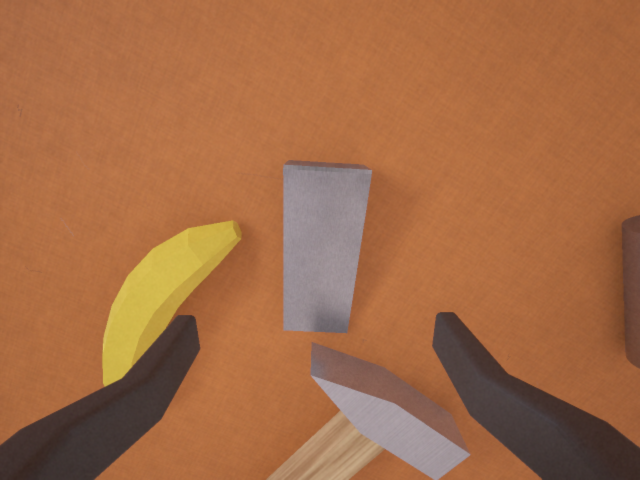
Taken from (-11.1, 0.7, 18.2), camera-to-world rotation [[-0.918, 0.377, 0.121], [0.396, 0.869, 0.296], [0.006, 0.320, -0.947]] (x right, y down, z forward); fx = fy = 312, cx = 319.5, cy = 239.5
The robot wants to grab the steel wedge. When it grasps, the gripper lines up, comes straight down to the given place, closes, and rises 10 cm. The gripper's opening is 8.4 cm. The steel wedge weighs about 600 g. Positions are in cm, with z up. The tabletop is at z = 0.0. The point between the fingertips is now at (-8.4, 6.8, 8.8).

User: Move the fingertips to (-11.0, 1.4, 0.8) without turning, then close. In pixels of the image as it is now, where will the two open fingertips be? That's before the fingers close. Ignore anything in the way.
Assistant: (242, 148) and (399, 147)

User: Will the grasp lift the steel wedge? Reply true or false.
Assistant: false

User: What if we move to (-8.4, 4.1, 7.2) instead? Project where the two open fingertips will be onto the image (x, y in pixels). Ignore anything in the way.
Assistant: (176, 254) and (399, 251)

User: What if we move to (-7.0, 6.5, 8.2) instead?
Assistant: (167, 333) and (390, 330)

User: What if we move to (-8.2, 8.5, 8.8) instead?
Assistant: (218, 372) and (443, 369)

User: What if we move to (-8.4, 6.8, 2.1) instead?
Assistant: (241, 261) and (391, 259)
